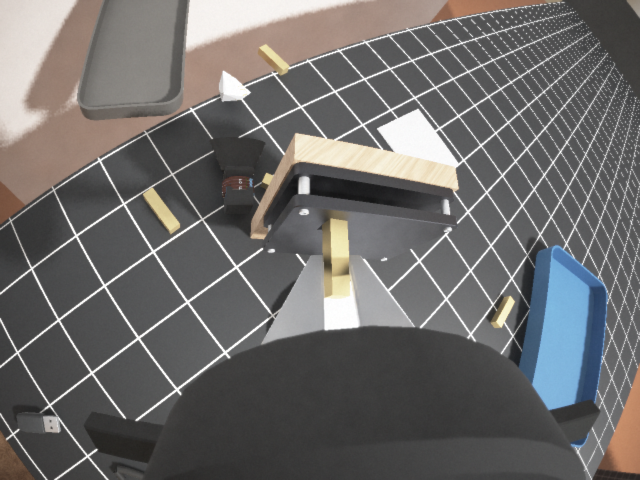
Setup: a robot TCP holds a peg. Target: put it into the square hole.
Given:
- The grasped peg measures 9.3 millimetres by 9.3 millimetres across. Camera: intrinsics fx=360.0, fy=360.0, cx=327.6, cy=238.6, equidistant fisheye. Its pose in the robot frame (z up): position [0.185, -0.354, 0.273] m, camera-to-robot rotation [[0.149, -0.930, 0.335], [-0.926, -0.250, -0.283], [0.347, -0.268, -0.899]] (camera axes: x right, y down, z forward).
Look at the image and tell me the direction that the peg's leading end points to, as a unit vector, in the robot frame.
[0.98, 0.17, -0.04]
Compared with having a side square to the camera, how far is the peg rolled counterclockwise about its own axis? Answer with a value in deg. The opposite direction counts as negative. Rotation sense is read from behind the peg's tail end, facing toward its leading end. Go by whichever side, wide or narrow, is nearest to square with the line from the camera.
-27.7
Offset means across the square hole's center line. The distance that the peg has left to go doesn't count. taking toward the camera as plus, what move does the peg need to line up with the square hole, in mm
-8.7 mm
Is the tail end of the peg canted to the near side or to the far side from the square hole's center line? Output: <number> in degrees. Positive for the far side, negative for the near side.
-2.2
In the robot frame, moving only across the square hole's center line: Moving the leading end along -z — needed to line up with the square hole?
yes
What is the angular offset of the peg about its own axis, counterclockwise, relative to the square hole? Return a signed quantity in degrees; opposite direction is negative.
-5.7
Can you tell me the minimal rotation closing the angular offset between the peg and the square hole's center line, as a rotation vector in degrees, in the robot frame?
[0, -2, 0]
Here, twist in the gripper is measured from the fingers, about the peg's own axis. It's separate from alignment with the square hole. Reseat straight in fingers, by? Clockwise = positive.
-24.9°
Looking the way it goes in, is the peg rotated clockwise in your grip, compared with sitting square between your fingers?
Yes
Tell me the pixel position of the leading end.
(334, 222)
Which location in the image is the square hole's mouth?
(329, 227)
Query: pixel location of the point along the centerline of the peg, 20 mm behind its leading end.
(335, 261)
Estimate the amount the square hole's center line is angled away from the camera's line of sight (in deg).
71.9
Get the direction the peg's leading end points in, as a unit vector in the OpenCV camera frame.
[-0.03, -0.95, 0.32]
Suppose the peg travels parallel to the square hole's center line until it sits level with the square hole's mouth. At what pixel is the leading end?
(334, 222)
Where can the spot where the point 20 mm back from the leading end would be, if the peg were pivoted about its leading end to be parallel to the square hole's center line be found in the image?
(335, 262)
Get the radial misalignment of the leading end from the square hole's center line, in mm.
9.1
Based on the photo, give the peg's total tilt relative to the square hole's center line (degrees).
2.3
